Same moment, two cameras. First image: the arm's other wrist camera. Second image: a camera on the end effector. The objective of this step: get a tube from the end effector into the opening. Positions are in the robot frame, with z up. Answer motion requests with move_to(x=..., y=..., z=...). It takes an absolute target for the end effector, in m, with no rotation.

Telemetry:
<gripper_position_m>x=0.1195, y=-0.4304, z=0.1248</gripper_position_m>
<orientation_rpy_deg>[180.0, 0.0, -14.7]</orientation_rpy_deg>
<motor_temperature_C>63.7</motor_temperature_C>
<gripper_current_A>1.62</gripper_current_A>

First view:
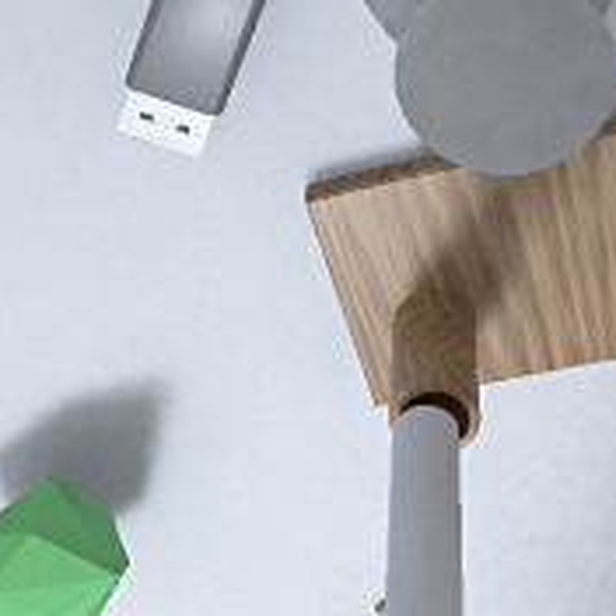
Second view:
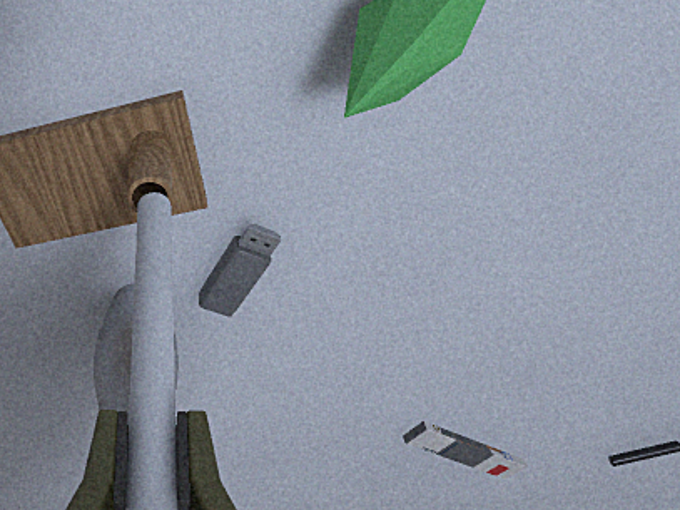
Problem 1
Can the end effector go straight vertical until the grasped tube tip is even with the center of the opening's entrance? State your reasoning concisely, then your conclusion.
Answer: Now at x=0.1195, y=-0.4304, z=0.1248
Move by x=0.0000, y=0.0000, z=-0.0042
x: 0.1195 + 0.0000 = 0.1195
y: -0.4304 + 0.0000 = -0.4304
z: 0.1248 - 0.0042 = 0.1206
Answer: move_to(x=0.1195, y=-0.4304, z=0.1206)
